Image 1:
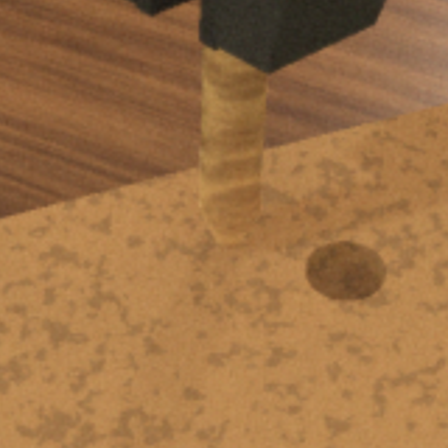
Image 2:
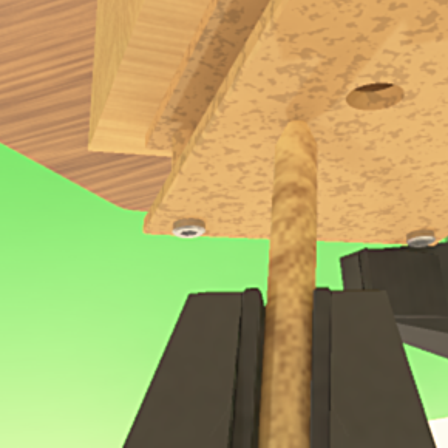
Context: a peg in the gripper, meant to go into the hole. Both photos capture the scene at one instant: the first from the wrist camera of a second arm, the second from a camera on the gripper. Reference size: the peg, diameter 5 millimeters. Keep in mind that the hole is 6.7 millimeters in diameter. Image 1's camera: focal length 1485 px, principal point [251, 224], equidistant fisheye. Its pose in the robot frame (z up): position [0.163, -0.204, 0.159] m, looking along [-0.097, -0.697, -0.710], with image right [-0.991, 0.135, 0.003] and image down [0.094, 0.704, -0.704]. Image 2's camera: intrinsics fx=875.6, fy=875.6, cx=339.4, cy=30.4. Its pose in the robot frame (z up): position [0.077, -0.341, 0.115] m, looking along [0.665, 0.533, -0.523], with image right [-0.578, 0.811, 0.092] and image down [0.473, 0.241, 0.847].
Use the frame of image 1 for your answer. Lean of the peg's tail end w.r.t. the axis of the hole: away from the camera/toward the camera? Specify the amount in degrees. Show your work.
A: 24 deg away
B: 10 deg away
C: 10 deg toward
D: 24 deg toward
Tip at [228, 236]
10 mm back along its center line: [232, 133]
If it were straight, that would be at [227, 146]
The difference has a component of 14.2 px away from the camera
At about 8.59 px/mm, that's 14.2 / 8.59 = 1.7 mm
Its tail end leans asin(1.7 / 10) = 10° that way, so its tip points toward the camera
=> B
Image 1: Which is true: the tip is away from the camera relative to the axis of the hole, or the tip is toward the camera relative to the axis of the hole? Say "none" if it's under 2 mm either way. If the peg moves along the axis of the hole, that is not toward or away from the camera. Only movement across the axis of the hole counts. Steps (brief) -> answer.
Image 1: tip at [228, 236], hole at [345, 270]
Image 2: tip at [297, 126], hole at [375, 97]
Let g be the gap along the axis, d the offset away from image 1's camera, and s the offset to the right in image 1
s ≈ -9.6 mm
In image 1 it looks 2.2 mm out along the axis: 0.68 g + 0.73 d + 0.04 s = 2.2
In image 2 it looks 2.2 mm out along the axis: 0.89 g - 0.35 d - 0.29 s = 2.2
Solving: g = 0.5 mm, d = 3.0 mm
=> Away
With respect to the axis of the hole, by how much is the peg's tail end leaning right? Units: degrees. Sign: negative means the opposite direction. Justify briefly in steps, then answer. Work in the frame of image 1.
Tip at [228, 236]
10 mm back along its center line: [232, 133]
If it were straight, that would be at [227, 146]
The difference has a component of 4.2 px right
At about 12.8 px/mm, that's 4.2 / 12.8 = 0.3 mm
Its tail end leans asin(0.3 / 10) = 2° that way, so its tip points left
=> 2
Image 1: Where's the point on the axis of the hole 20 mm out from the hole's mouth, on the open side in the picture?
[358, 80]
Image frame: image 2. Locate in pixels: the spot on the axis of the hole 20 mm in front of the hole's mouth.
[397, 274]
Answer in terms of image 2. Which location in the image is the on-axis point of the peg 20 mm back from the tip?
[291, 292]
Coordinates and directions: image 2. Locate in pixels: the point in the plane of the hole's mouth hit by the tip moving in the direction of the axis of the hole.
[297, 121]
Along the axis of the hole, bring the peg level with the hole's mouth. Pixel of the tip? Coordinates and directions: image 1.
[228, 240]
